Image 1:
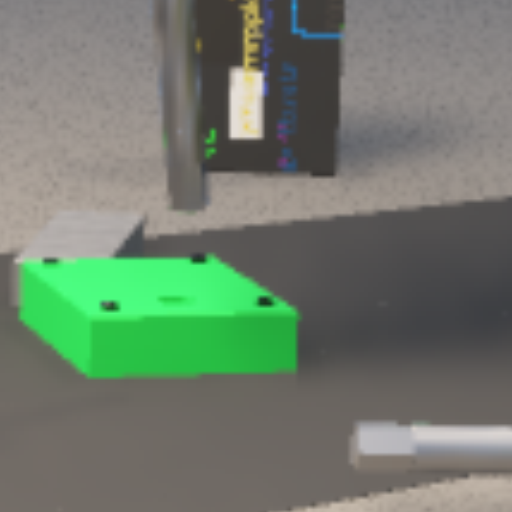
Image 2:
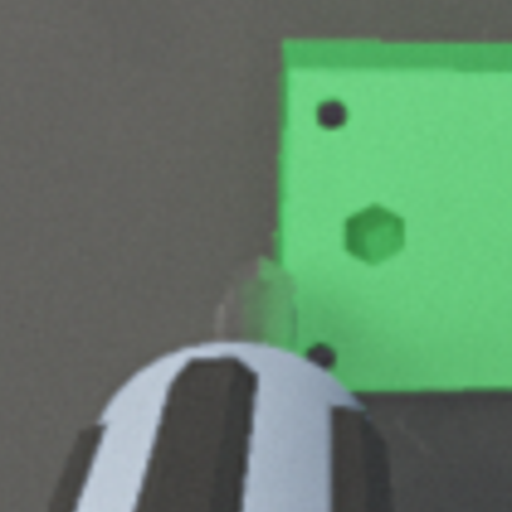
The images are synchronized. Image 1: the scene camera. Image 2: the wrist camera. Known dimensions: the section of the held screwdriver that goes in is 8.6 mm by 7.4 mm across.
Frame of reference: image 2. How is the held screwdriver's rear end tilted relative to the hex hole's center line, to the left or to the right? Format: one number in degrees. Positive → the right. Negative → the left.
-3
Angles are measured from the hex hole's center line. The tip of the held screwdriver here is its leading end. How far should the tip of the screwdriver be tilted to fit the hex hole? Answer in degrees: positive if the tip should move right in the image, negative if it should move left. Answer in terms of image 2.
-3°
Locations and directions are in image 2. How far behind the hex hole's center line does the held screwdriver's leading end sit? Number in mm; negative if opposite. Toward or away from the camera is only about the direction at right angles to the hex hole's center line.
-5.9
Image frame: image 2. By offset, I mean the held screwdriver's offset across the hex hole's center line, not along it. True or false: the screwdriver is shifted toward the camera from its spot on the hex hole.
True
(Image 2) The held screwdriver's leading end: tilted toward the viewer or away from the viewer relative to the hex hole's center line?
Away
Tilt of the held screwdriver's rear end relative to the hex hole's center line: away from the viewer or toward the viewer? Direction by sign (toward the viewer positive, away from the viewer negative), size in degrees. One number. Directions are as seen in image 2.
10
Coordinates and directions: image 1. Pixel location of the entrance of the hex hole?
[176, 300]
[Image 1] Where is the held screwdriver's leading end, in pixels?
[190, 207]
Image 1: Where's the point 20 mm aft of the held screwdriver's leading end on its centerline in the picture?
[181, 114]
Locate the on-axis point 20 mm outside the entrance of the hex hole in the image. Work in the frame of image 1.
[180, 208]
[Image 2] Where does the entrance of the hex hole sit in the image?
[374, 235]
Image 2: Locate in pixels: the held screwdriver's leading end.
[261, 290]
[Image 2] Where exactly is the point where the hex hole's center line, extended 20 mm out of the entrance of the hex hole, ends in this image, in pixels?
[392, 301]
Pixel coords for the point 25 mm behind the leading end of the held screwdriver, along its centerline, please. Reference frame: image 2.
[252, 360]
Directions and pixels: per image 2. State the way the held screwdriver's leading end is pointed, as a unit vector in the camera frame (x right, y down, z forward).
[0.09, -0.19, 0.98]
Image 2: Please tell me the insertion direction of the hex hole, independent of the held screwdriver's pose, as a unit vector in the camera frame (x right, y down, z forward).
[0.01, -0.34, 0.94]
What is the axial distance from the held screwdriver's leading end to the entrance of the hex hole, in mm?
22.9
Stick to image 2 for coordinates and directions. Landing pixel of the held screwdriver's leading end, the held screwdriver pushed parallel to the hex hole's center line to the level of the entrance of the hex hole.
[253, 214]
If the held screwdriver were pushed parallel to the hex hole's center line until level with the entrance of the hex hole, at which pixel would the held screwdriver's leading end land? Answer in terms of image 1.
[185, 316]
